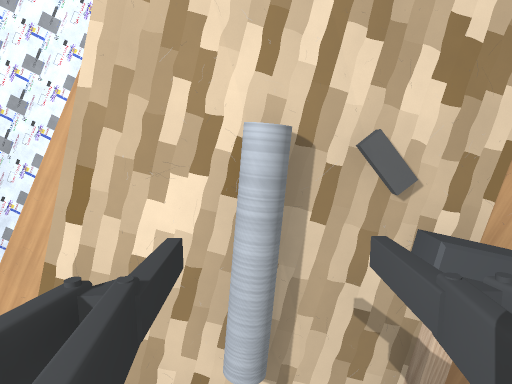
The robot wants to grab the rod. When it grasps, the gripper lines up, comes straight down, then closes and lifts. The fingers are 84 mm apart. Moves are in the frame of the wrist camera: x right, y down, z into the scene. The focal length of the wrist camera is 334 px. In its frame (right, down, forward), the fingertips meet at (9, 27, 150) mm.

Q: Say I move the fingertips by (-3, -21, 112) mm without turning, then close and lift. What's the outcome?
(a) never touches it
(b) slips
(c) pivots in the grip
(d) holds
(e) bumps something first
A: b

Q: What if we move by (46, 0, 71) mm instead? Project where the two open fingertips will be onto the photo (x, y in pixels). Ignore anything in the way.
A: (276, 233) and (402, 232)

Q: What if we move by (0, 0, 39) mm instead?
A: (198, 240) and (346, 239)

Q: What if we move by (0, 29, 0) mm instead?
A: (183, 319) and (370, 317)

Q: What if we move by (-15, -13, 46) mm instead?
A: (174, 216) and (317, 215)
